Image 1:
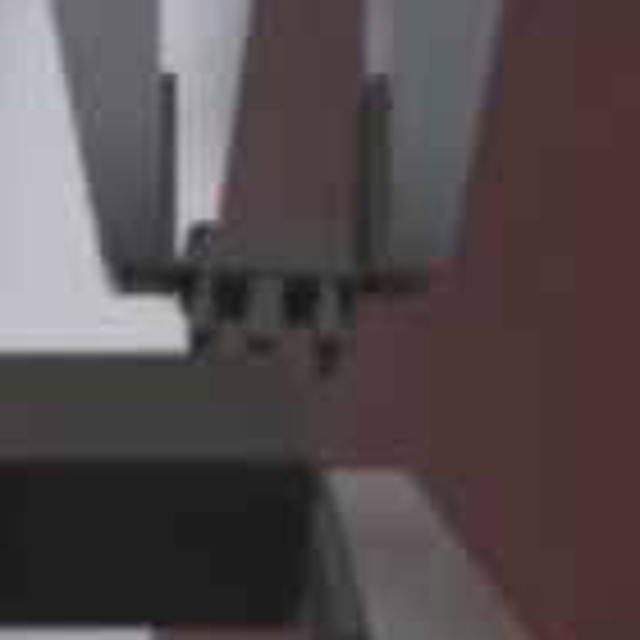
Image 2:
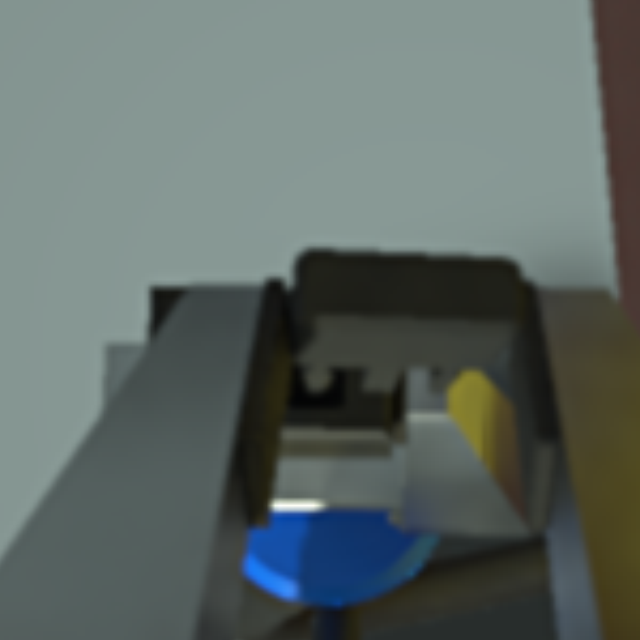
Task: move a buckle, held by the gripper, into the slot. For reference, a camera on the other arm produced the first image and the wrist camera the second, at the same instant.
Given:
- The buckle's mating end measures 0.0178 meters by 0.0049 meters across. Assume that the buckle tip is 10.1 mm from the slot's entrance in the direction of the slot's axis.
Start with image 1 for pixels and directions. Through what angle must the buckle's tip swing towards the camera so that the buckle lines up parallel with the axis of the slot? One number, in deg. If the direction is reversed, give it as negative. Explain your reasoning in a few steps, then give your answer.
Tip at (262, 354)
30 mm back along its center line: (269, 254)
If it were straight, that would be at (243, 241)
The difference has a component of 15.1 px farther from the camera
At about 7.34 px/mm, that's 15.1 / 7.34 = 2.1 mm
Its back end leans asin(2.1 / 30) = 4° that way, so its tip points closer to the camera
Answer: -4
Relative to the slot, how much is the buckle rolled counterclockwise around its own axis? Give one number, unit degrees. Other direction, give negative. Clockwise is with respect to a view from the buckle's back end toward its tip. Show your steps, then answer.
Across its tip, its midline runs from (188, 350) to (336, 359)
Matched to the slot, that would run from (188, 350) to (336, 358)
So it's rolled about 0°
Answer: 0
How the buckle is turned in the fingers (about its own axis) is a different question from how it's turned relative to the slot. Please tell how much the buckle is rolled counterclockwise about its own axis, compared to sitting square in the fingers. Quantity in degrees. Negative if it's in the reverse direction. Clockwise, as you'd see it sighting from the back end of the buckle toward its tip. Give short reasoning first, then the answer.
Across its tip, its midline runs from (188, 350) to (336, 359)
Square in the fingers, that would run from (188, 350) to (336, 358)
So it's rolled about 0°
Answer: 0
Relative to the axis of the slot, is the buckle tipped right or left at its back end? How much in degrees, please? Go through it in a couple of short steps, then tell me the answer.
Tip at (262, 354)
30 mm back along its center line: (269, 254)
If it were straight, that would be at (243, 241)
The difference has a component of 25.6 px right
At about 7.85 px/mm, that's 25.6 / 7.85 = 3.3 mm
Its back end leans asin(3.3 / 30) = 6° that way, so its tip points left
Answer: Right, 6 degrees
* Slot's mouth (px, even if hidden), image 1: (140, 402)
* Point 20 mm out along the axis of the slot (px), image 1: (139, 313)
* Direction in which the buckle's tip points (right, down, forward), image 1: [-0.12, 0.57, -0.81]
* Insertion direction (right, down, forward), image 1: [0.00, 0.62, -0.79]
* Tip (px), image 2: (376, 372)
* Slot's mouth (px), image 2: (272, 386)
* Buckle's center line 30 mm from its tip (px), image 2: (409, 292)
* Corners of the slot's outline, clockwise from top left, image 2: (199, 363), (346, 365), (345, 409), (197, 407)
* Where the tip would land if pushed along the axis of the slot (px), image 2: (378, 387)
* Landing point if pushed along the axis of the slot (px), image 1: (269, 402)
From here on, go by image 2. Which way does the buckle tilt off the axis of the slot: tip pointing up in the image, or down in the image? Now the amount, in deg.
Down, 3 degrees
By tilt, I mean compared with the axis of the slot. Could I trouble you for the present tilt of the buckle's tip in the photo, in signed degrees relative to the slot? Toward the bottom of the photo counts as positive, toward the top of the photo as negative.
+3°
